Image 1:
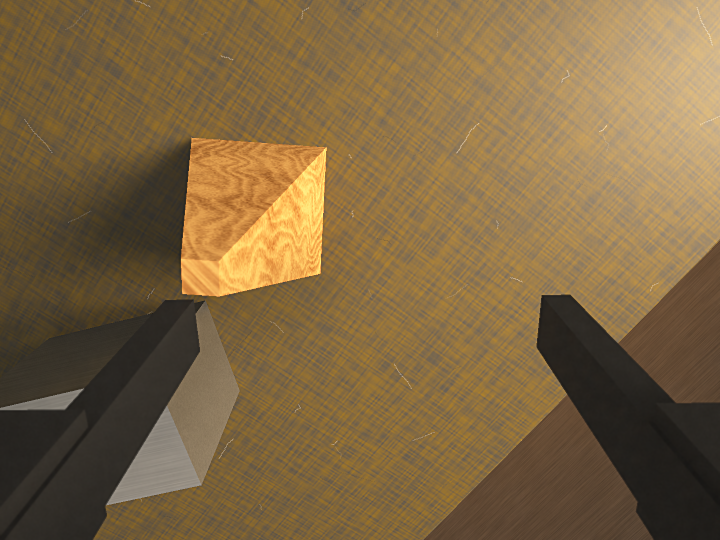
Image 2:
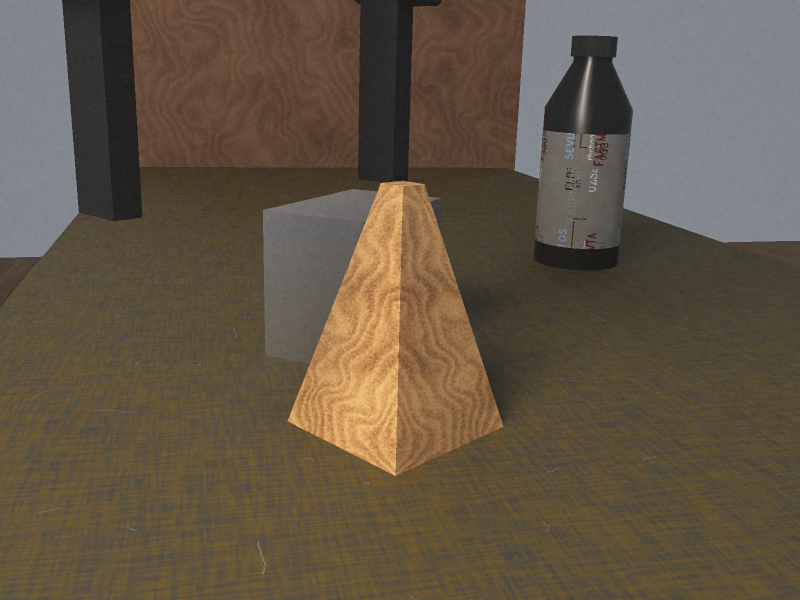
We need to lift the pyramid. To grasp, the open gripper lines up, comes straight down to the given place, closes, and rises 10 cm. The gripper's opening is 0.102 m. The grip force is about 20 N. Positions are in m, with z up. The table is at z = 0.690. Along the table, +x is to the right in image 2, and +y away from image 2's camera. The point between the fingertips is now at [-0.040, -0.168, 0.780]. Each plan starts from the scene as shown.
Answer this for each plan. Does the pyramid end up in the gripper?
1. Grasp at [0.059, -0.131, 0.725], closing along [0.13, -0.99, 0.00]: No.
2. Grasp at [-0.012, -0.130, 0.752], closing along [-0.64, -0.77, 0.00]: Yes.
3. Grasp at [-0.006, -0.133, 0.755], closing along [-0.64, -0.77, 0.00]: Yes.
